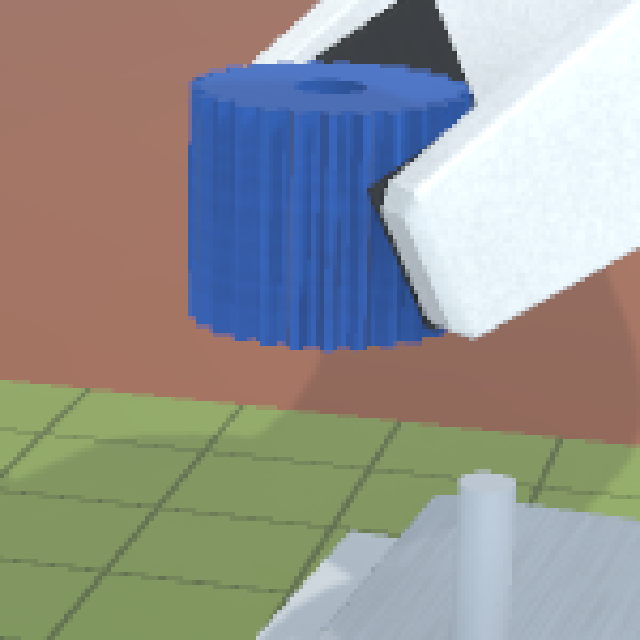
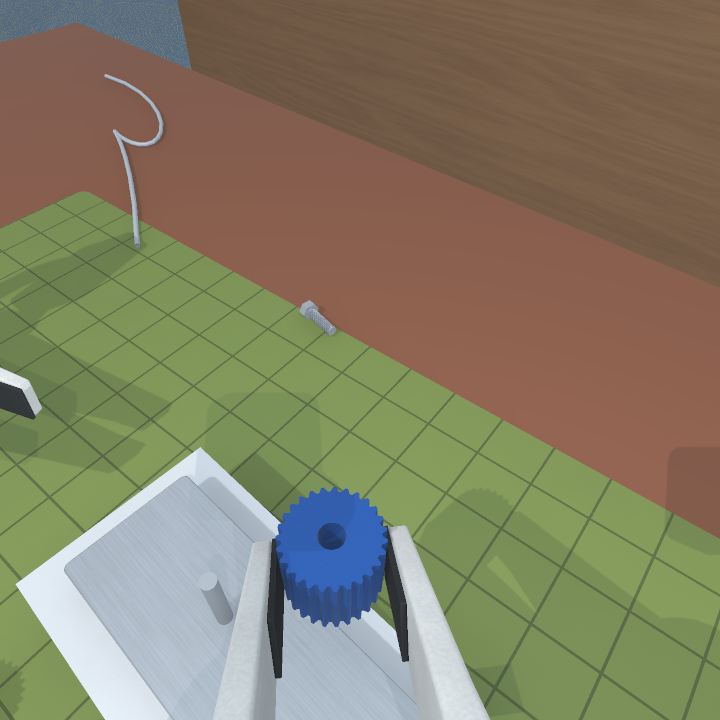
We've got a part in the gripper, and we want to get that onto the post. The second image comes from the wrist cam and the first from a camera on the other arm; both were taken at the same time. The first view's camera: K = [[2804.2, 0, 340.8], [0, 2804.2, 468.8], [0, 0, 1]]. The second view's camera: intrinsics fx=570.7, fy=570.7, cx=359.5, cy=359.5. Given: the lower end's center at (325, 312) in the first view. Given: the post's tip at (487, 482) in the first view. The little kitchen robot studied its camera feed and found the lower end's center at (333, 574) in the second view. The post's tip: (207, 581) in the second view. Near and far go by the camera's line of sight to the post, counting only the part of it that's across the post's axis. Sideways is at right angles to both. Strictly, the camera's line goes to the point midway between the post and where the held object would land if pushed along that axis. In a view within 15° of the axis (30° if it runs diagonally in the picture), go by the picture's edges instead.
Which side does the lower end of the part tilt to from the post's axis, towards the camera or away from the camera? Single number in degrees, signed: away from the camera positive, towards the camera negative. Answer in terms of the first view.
-1
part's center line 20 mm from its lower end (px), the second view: (332, 542)
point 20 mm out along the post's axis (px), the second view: (192, 550)
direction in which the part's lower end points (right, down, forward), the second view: [-0.02, 0.69, 0.72]
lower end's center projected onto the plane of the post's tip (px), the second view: (333, 583)
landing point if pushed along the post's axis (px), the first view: (323, 367)
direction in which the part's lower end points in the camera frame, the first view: [-0.02, 0.95, 0.32]
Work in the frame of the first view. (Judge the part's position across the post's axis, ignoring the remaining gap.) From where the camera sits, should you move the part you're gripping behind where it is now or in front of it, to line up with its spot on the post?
In front
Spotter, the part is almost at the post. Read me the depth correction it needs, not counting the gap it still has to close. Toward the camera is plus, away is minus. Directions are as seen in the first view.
+32.6 mm
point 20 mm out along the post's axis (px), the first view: (499, 271)
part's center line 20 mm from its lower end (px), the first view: (329, 119)
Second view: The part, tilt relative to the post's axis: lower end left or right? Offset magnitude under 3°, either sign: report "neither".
neither
